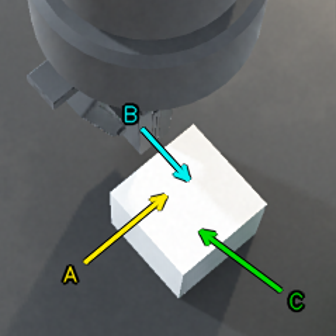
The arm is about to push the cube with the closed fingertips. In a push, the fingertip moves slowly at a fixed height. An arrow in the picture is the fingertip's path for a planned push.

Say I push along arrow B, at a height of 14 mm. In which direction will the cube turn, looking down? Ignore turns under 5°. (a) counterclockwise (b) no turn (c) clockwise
c
